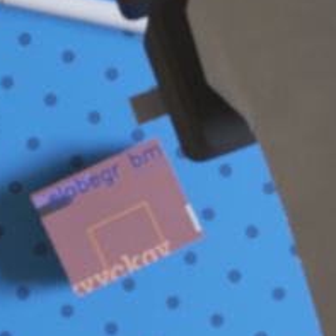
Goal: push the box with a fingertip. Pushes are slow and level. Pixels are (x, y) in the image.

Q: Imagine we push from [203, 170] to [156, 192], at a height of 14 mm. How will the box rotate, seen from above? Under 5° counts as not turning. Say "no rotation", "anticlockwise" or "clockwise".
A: no rotation
